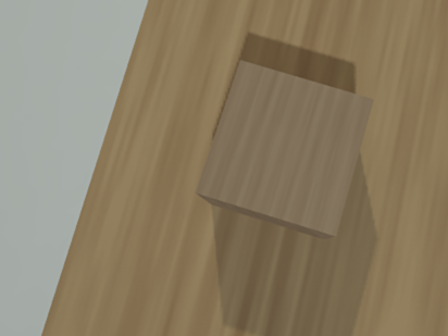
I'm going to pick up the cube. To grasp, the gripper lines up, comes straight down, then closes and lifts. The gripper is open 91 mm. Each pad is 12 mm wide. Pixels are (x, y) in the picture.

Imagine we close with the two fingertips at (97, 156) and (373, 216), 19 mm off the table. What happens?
It's held firmly, and lifts cleanly.
